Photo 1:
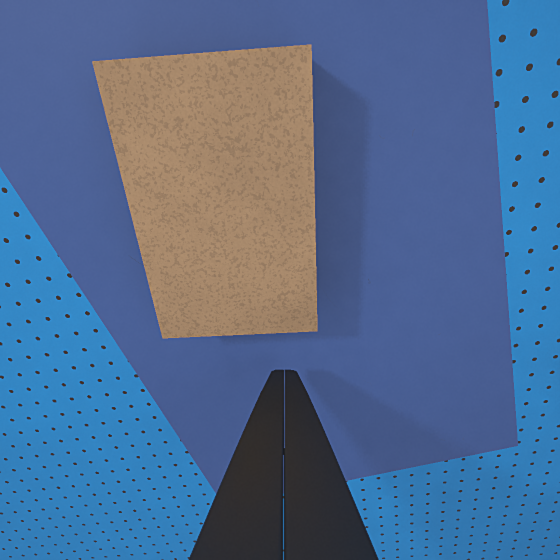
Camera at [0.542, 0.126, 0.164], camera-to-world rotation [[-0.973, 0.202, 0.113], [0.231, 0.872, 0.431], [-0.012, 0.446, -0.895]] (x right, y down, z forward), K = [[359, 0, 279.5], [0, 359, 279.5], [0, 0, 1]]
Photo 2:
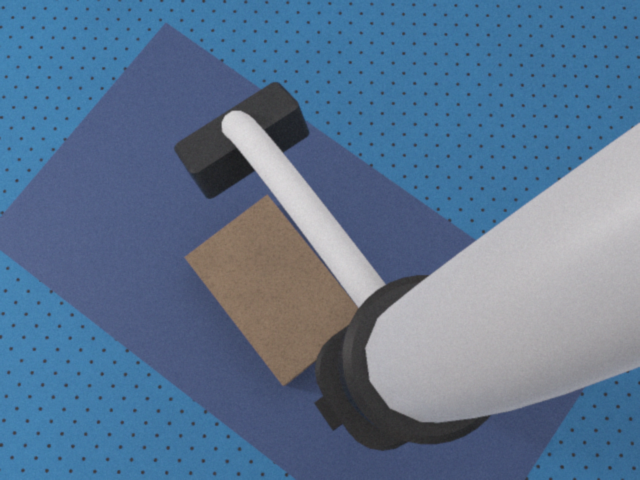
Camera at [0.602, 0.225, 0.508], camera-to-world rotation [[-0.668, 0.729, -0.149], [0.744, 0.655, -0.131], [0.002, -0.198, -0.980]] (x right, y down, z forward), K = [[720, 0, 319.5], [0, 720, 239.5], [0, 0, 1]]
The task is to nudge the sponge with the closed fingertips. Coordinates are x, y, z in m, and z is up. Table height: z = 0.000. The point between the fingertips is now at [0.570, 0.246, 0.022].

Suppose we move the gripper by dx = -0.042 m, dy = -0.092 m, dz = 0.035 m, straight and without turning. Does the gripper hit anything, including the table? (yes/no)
no
